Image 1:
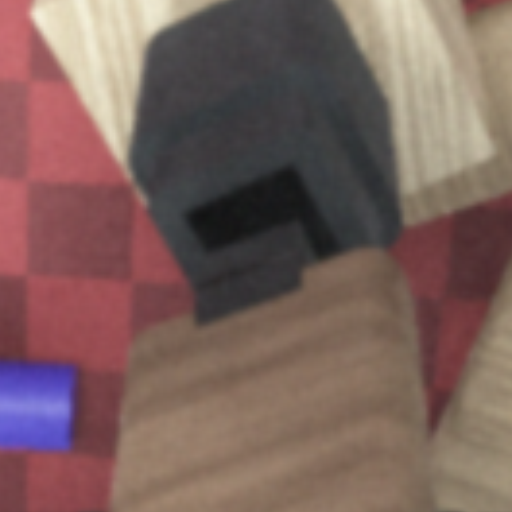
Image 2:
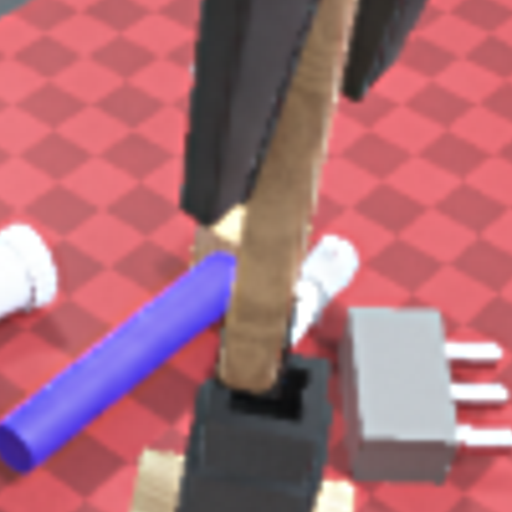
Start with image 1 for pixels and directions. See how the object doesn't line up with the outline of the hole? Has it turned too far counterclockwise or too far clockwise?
clockwise

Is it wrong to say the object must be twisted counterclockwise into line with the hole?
No

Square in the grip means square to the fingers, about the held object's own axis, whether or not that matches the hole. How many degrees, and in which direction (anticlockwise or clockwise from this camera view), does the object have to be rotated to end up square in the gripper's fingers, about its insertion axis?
23°, clockwise

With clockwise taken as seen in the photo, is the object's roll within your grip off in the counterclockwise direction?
Yes

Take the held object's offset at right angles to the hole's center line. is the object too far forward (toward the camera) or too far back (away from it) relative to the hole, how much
too far back, 3.0 mm
